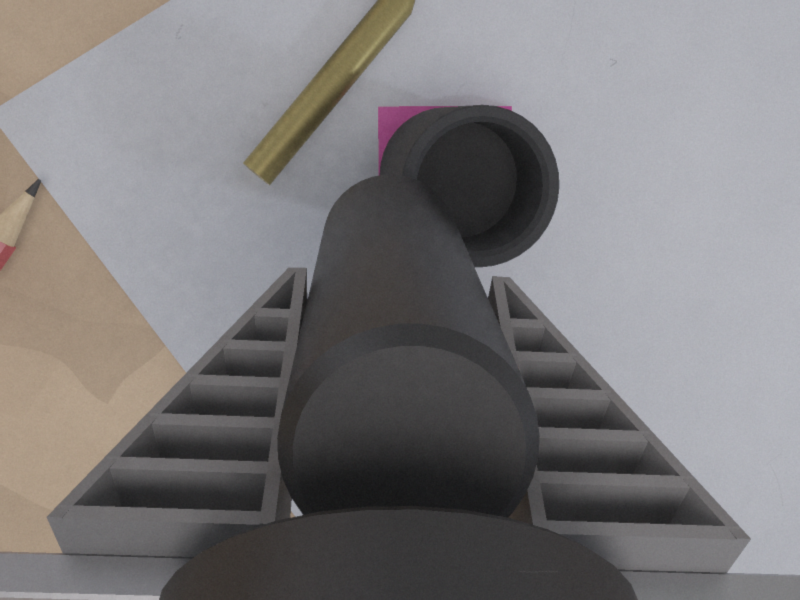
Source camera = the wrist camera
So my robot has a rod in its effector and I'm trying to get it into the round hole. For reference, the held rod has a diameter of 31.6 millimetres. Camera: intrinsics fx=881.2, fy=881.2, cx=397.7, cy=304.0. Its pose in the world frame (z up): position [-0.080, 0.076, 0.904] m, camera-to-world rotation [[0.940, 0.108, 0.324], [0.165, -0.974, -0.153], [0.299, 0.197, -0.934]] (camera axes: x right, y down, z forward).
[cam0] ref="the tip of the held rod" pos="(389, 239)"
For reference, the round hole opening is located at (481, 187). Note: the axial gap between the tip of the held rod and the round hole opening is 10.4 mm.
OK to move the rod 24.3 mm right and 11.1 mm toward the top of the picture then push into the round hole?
Not yet. Swing the rod's rear end 5.2 degrees right and 5.5 degrees toward the top of the picture, pivoting on its tip. Then make that move, and guide it straight in.
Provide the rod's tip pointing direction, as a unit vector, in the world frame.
[0.25, 0.14, -0.96]
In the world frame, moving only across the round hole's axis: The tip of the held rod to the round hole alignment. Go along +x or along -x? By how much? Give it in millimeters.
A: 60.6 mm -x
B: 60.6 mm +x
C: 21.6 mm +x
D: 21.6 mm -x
C
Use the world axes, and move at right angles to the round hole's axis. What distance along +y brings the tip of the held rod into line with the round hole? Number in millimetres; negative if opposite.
+15.1
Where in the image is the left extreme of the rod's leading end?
(331, 238)
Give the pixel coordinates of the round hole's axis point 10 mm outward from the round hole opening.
(490, 191)
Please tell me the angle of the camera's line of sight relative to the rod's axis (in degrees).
13.3
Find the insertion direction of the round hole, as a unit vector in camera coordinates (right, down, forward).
[-0.12, -0.21, 0.97]
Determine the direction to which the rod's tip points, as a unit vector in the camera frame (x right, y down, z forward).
[-0.03, -0.30, 0.95]
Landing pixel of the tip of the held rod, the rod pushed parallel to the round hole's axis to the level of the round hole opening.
(385, 233)
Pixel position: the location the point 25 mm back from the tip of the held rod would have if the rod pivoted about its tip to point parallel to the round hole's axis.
(403, 255)
